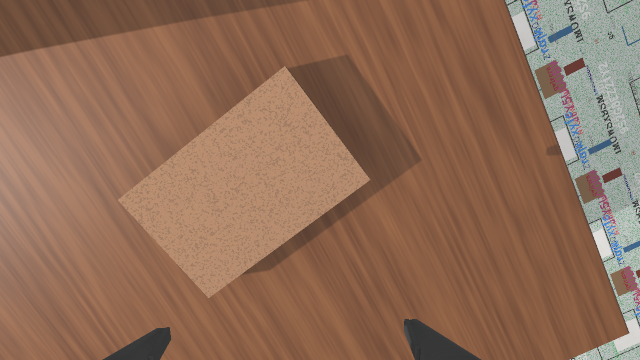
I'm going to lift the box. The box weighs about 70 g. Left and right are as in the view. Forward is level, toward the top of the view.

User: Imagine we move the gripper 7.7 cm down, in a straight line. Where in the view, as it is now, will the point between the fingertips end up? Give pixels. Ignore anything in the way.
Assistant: [296, 240]

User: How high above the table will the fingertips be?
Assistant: 6.2 cm

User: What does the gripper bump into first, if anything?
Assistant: Nothing

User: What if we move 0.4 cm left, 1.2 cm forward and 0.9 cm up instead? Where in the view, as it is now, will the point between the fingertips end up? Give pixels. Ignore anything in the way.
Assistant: [271, 312]

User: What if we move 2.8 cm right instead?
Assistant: [371, 327]

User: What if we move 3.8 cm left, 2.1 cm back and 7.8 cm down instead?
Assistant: [225, 277]
